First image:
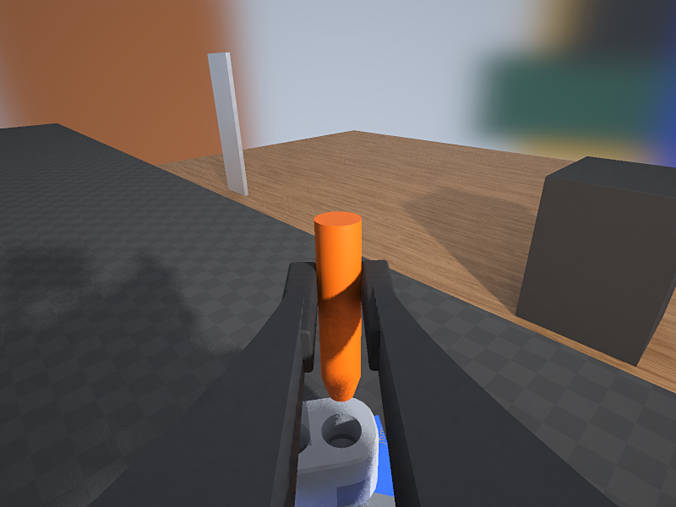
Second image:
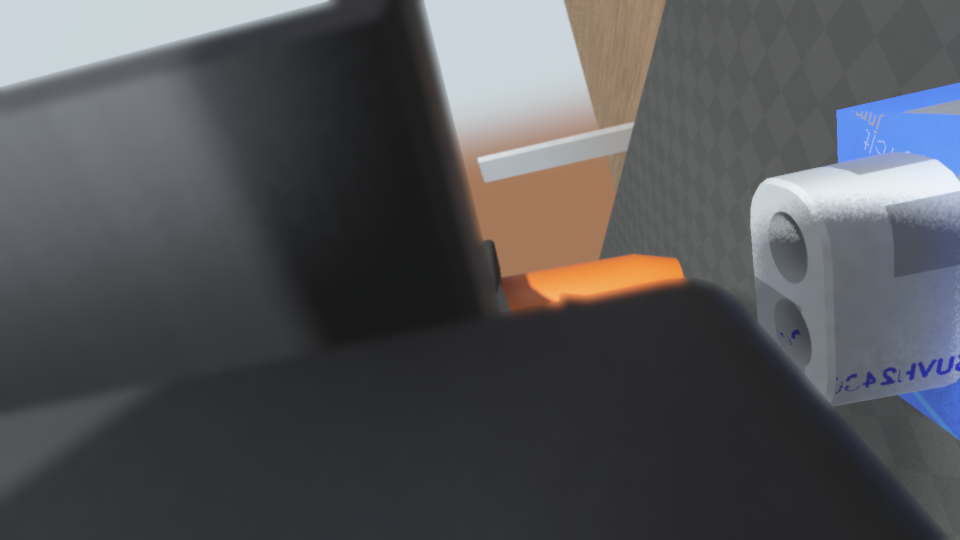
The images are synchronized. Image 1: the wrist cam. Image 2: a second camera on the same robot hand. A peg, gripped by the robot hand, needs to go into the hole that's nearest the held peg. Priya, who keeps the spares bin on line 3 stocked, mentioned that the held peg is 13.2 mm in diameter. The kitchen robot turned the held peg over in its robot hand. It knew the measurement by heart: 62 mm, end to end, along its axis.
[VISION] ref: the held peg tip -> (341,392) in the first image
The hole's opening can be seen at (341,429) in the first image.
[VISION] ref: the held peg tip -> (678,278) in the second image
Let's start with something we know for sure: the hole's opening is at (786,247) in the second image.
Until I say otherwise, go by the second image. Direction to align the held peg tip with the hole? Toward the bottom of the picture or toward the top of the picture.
up
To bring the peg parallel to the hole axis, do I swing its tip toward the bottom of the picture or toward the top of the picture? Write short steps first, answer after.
Tip at (678,278)
30 mm back along its center line: (532,303)
If it were straight, that would be at (533,308)
The difference has a component of 4.9 px toward the top of the picture
At about 4.81 px/mm, that's 4.9 / 4.81 = 1.0 mm
Its back end leans asin(1.0 / 30) = 2° that way, so its tip points toward the bottom of the picture
Final answer: up
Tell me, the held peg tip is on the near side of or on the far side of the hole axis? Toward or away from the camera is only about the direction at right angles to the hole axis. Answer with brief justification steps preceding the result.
The second image: tip at (678,278), hole at (786,247)
The first image: tip at (341,392), hole at (341,429)
Let g be the gap along the axis, d the offset away from the second image's camera, and s the offset downward in the second image
s ≈ 1.8 mm
In the second image it looks 19.8 mm out along the axis: 0.91 g + 0.41 d = 19.8
In the first image it looks 0.3 mm across the axis (right is positive): -0.5 d - 0.86 s = 0.3
Solving: g = 23.4 mm, d = -3.7 mm
Final answer: near side
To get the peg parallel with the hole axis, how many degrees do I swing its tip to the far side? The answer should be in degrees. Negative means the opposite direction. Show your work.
If it were straight, the peg would be seen about 75° from end-on
It's seen about 78° from end-on
Its back end leans 78 - 75 = 3° to the far side, so its tip points to the near side
Final answer: 3
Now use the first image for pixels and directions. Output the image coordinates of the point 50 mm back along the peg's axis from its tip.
(338,257)
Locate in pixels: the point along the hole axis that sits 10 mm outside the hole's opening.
(340,411)
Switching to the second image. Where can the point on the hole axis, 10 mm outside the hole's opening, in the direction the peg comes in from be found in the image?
(737,257)
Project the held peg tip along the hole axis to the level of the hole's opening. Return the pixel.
(797,254)
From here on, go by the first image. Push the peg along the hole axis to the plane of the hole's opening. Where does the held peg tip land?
(342,439)
